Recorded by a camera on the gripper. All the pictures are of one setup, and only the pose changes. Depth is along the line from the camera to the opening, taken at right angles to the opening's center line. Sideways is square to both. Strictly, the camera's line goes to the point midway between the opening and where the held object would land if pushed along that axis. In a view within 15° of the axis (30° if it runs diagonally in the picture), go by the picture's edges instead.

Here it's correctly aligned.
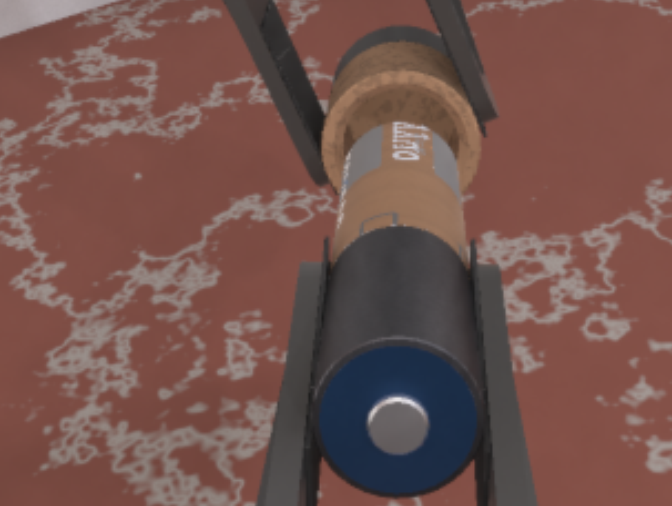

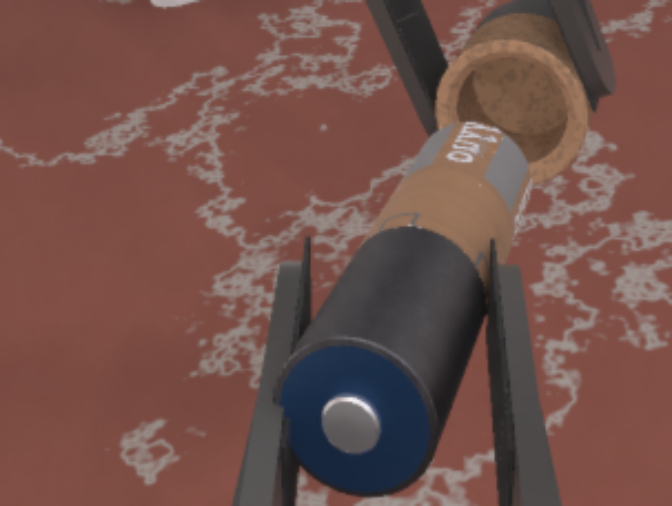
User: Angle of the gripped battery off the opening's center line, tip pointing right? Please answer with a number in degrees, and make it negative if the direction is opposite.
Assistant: 0
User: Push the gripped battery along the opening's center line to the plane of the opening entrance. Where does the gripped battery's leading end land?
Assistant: (499, 124)

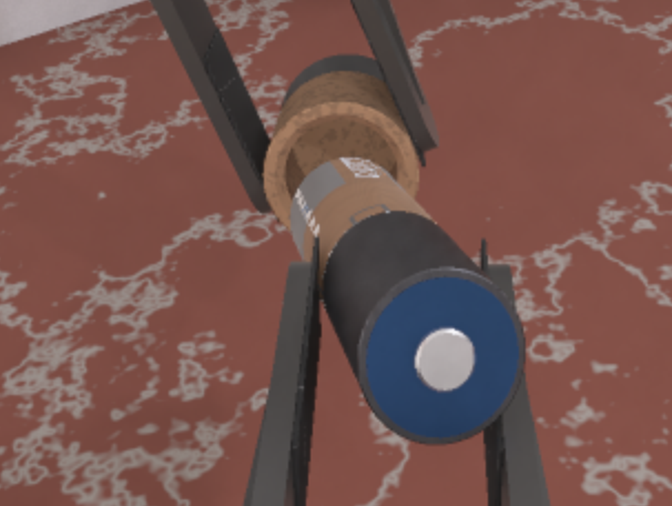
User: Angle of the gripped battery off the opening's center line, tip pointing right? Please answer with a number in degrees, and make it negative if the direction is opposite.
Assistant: -10
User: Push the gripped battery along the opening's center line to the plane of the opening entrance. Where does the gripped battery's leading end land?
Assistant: (352, 173)
